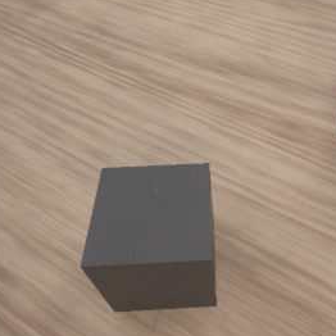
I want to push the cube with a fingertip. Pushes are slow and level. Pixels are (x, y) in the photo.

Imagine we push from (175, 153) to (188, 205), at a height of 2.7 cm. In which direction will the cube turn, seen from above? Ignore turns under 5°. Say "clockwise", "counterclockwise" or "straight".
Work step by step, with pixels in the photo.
In the photo, it goes mostly down.
The center of mass is at (160, 239). Projected to the push's height, it's at (159, 235).
The push's line passes right of the center of mass.
Pushing down, right of the center of mass, turns it clockwise.
Answer: clockwise
